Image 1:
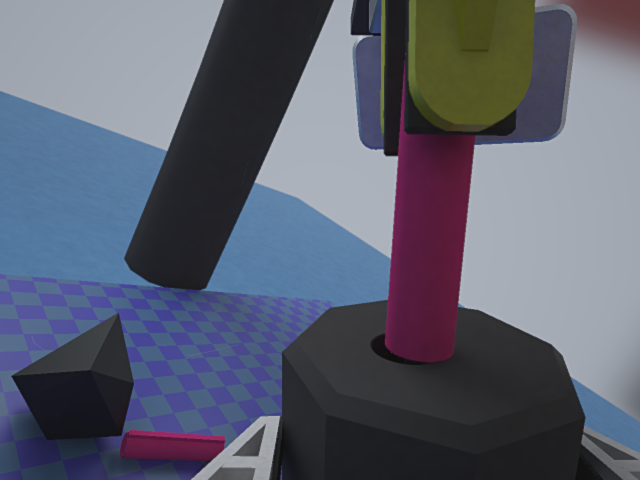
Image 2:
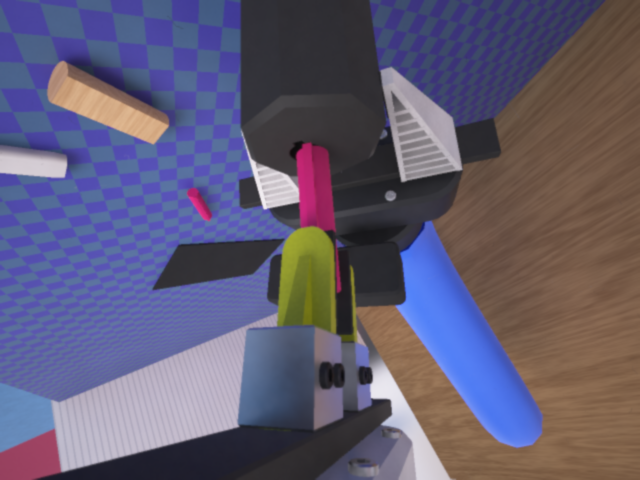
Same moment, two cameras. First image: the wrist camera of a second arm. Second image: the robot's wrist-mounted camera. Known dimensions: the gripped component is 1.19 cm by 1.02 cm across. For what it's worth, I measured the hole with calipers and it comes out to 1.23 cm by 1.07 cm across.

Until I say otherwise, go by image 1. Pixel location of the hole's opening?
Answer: [405, 347]
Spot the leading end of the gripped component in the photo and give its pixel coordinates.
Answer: [418, 347]
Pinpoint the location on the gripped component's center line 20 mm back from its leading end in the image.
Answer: [429, 218]
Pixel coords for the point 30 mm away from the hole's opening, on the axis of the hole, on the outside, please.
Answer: [419, 149]
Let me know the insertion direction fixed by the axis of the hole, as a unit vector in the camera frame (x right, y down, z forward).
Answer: [-0.02, 0.98, 0.21]
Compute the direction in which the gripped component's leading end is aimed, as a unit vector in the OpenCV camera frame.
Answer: [-0.04, 0.98, 0.18]
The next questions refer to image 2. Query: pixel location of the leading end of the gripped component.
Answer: [312, 154]
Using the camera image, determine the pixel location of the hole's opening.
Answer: [306, 153]
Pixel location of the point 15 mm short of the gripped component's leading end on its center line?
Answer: [315, 196]
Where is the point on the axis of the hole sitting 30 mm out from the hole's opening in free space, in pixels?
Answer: [311, 243]
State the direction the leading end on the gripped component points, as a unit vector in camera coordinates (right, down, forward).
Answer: [-0.07, -0.96, 0.28]
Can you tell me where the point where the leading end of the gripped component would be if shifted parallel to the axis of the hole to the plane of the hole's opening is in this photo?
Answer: [312, 153]
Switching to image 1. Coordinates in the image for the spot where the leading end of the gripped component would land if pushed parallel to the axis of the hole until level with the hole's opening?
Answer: [418, 350]
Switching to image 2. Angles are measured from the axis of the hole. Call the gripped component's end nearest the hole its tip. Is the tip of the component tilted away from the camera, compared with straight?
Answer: Yes
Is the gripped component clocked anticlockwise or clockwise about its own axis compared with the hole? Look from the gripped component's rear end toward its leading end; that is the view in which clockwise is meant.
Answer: Clockwise
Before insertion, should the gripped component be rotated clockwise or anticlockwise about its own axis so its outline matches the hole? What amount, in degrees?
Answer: 6 degrees anticlockwise
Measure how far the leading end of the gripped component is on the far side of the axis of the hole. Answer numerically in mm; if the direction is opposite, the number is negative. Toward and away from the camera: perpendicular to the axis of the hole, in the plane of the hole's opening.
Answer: 0
